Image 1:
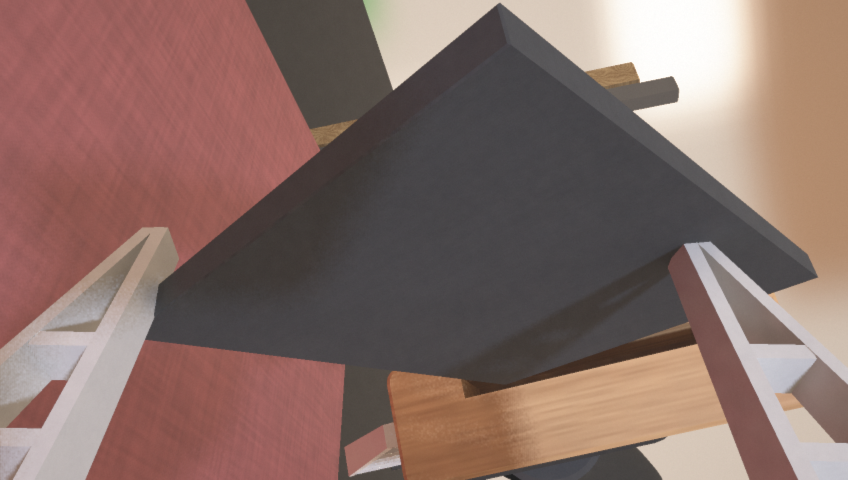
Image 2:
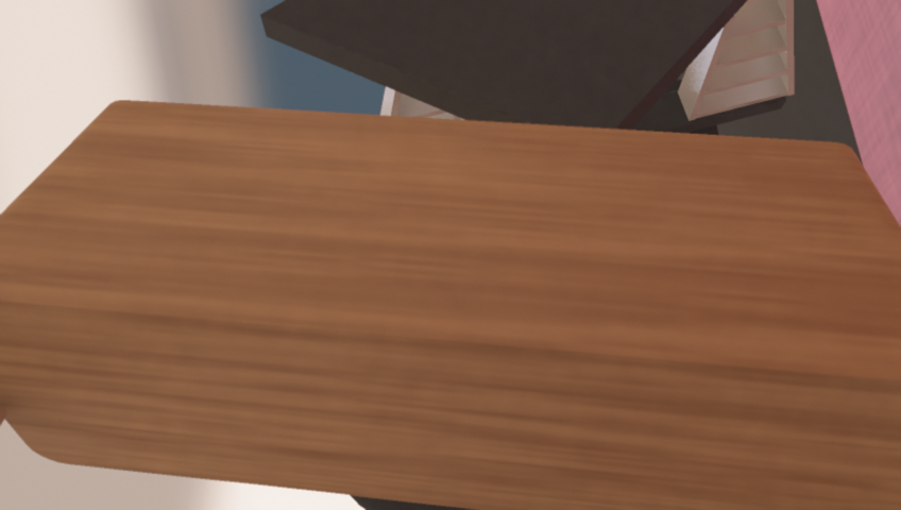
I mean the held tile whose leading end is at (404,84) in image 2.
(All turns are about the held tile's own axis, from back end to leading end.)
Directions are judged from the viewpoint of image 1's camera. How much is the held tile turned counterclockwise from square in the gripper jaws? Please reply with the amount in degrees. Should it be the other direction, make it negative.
12
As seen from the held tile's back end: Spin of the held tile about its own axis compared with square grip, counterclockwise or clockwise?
Counterclockwise
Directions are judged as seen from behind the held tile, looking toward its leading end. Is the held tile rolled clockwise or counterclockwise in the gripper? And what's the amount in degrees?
Counterclockwise, 12°
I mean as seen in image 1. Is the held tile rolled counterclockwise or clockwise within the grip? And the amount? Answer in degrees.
Counterclockwise, 12°
